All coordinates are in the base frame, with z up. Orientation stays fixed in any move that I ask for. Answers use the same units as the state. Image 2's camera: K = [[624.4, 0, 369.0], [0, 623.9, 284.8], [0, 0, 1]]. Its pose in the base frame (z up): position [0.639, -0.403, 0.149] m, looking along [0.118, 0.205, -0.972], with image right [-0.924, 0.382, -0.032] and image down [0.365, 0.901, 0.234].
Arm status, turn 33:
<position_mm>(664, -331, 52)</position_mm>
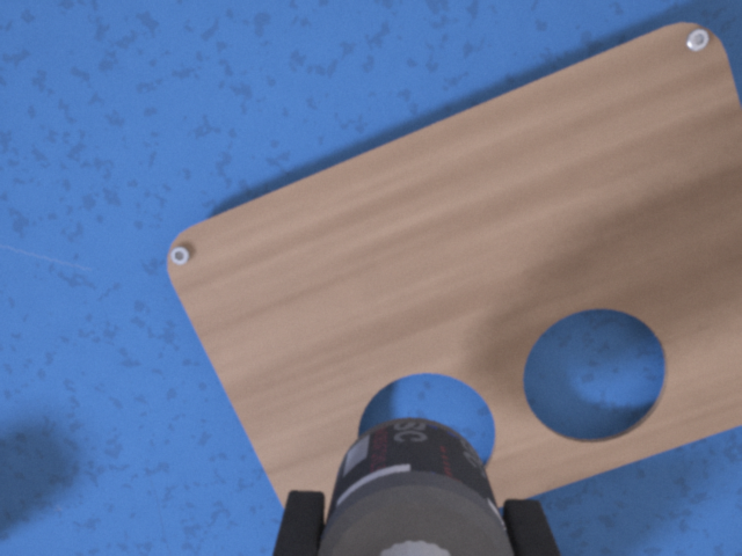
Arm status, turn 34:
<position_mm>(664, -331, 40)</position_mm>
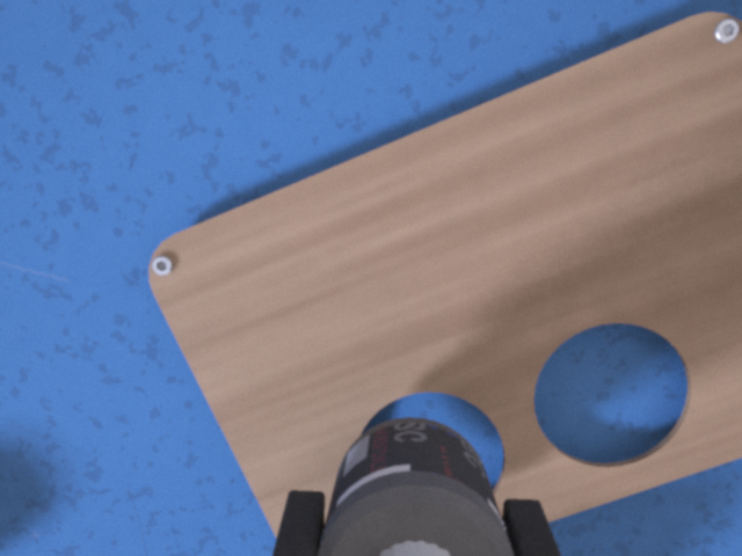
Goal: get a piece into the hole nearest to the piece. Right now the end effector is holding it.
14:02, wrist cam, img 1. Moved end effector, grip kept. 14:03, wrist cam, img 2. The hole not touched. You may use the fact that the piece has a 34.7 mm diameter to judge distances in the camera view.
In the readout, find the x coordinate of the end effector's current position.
664

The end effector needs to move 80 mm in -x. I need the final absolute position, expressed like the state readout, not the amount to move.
(584, -331, 40)
